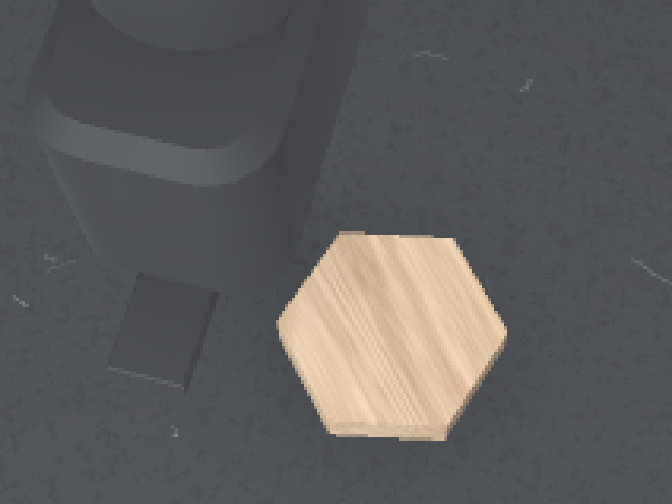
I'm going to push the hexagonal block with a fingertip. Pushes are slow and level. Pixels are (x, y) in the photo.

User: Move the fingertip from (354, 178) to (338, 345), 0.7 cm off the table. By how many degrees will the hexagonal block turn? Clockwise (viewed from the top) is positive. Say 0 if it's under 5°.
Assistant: -40
